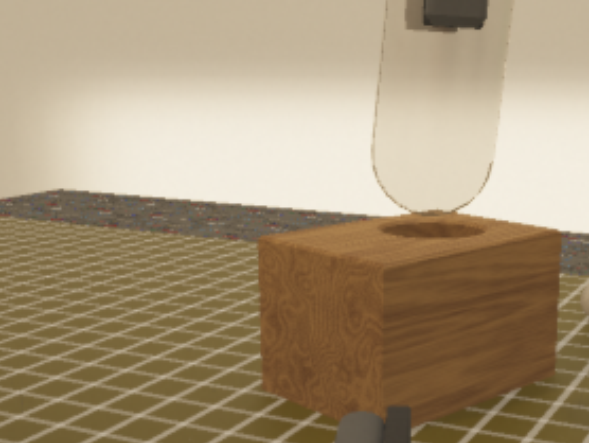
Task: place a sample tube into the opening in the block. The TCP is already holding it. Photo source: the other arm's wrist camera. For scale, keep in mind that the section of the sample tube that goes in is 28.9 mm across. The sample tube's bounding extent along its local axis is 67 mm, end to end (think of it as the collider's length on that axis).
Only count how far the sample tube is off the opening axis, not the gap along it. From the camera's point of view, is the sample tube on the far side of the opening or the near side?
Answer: The near side
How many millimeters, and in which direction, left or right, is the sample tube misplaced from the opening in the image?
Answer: 2 mm, left
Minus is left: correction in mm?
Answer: 2 mm
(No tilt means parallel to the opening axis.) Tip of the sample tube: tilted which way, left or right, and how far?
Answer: 6° to the left
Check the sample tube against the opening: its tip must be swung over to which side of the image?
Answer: Right
